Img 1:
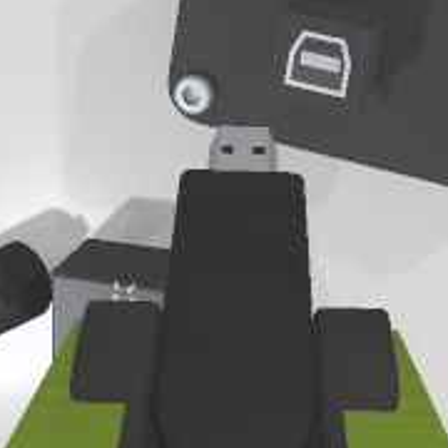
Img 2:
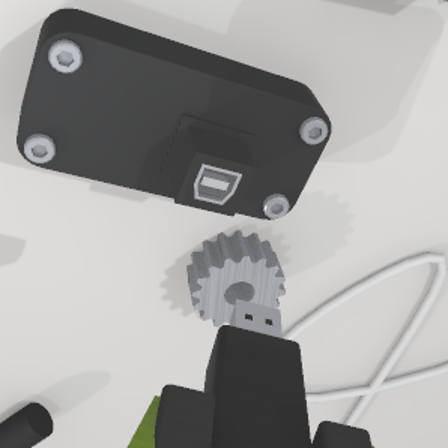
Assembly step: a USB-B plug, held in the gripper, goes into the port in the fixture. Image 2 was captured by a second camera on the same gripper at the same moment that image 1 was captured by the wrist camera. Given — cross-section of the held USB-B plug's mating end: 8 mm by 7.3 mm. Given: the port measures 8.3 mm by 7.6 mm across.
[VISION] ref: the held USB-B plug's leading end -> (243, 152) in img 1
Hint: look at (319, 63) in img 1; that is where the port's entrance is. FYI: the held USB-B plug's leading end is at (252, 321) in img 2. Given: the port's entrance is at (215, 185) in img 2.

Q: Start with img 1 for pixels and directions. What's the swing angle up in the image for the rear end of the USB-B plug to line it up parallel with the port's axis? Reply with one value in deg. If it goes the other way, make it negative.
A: 12
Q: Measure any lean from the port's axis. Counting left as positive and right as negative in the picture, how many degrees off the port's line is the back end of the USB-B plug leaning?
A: -15°
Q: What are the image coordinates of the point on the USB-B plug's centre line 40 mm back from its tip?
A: (235, 387)
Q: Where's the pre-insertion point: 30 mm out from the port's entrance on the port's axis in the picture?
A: (270, 115)
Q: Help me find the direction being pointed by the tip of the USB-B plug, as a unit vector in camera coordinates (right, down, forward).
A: [0.00, -0.40, 0.92]
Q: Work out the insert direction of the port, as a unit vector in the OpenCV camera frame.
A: [0.26, -0.20, 0.95]
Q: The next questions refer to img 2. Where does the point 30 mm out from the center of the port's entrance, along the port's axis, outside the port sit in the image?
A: (239, 266)
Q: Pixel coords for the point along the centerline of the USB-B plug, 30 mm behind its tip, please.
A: (252, 429)
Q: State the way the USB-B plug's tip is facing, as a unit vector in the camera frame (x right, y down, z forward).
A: [0.00, -0.36, 0.93]
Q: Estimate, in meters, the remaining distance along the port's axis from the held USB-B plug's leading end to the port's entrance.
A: 0.0457 m
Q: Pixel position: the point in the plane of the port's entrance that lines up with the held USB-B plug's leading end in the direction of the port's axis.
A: (212, 184)
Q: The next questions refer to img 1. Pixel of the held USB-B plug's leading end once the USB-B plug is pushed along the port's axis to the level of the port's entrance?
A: (323, 63)
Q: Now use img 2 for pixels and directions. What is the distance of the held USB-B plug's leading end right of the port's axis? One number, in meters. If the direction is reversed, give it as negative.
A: -0.0006
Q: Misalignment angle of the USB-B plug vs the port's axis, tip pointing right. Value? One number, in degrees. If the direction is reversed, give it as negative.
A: 8
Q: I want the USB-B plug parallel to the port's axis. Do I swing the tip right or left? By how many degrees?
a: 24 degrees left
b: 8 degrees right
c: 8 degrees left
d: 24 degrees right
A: c
